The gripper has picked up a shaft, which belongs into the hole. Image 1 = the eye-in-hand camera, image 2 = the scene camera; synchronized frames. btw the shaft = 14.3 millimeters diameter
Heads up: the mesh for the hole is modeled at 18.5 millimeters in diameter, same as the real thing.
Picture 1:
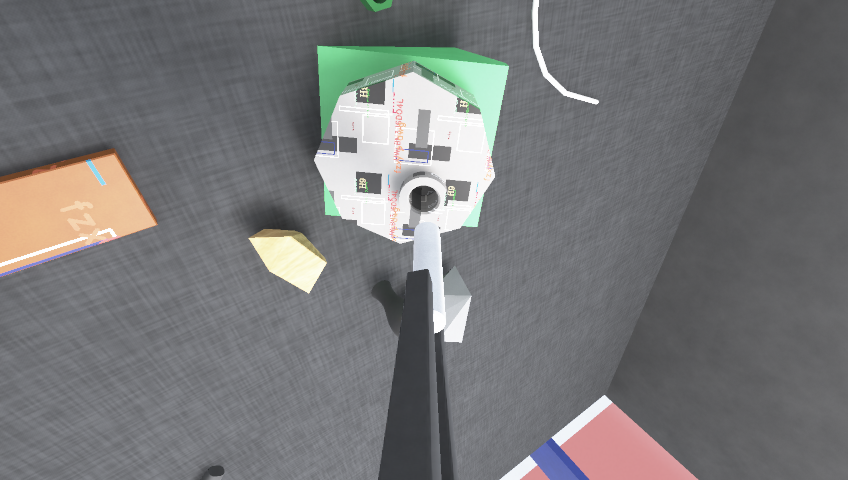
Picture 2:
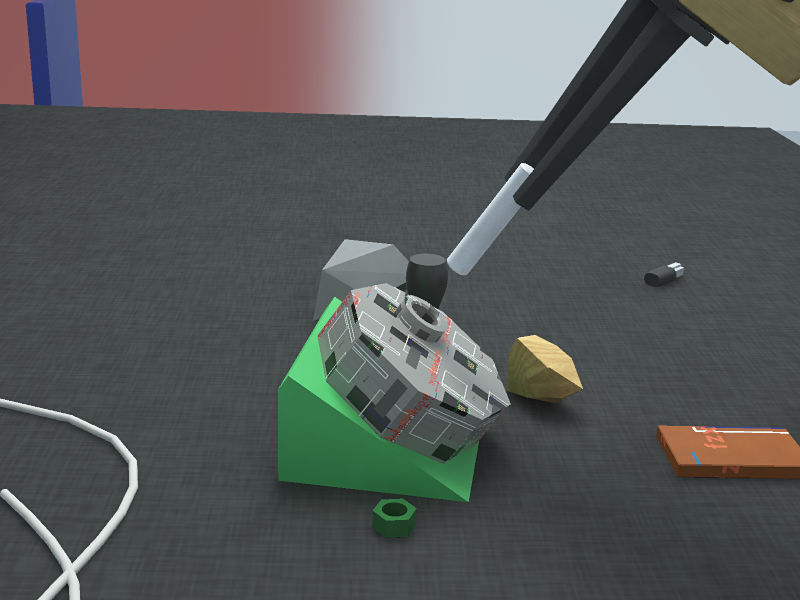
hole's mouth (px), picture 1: (423, 199)
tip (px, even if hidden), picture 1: (427, 231)
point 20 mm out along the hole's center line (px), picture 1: (423, 216)
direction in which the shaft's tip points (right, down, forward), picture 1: [-0.01, -0.57, 0.82]
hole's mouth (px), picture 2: (426, 313)
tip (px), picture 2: (456, 268)
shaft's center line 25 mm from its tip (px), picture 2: (482, 234)
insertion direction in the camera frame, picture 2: [-0.57, 0.73, 0.37]
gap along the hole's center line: 31.4 mm
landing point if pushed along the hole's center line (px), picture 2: (423, 309)
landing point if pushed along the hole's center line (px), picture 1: (426, 204)
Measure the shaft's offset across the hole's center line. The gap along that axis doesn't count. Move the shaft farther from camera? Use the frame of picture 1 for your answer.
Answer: No
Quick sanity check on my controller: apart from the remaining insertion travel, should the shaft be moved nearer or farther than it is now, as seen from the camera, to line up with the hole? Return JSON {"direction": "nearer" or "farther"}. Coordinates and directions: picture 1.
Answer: {"direction": "nearer"}
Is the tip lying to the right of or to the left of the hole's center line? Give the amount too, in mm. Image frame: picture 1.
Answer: 1.8 mm right
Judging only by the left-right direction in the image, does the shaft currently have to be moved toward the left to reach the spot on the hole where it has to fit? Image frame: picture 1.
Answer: Yes
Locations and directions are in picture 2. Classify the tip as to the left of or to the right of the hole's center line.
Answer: left
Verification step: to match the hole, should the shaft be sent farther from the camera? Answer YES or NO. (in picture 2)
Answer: NO
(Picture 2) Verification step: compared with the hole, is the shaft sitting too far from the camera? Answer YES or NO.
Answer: YES
